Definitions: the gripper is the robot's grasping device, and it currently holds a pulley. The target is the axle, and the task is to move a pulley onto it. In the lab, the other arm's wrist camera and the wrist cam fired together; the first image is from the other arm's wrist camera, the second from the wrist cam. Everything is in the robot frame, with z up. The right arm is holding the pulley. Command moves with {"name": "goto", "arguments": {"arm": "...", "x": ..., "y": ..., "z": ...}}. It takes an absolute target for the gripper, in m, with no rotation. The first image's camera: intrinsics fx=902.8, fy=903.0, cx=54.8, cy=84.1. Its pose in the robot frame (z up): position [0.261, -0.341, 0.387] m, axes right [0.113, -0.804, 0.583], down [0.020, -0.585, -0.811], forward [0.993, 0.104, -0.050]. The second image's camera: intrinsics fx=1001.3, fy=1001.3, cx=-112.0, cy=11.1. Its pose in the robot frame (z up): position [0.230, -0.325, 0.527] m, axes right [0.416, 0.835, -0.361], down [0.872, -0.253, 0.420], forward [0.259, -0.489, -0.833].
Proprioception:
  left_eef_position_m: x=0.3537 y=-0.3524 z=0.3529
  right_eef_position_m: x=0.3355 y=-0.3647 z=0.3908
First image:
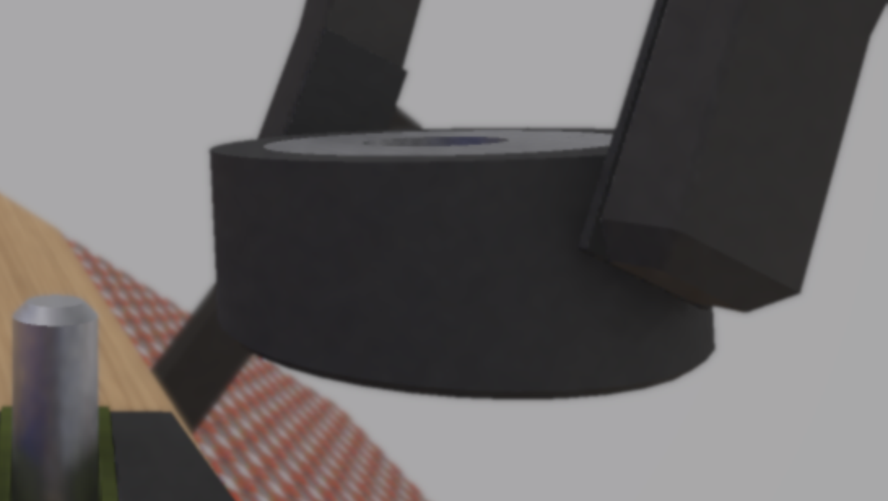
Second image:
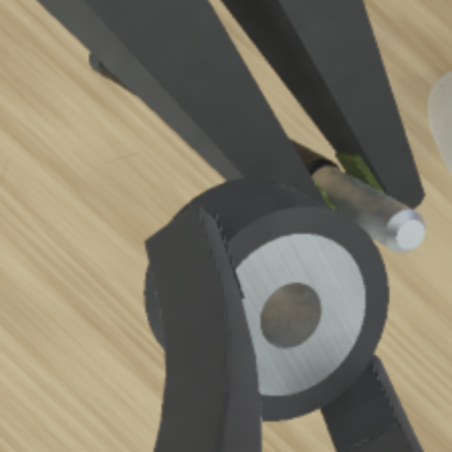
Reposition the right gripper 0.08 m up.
{"name": "goto", "arguments": {"arm": "right", "x": 0.3355, "y": -0.3647, "z": 0.4708}}
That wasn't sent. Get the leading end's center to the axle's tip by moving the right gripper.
{"name": "goto", "arguments": {"arm": "right", "x": 0.3459, "y": -0.3395, "z": 0.3713}}
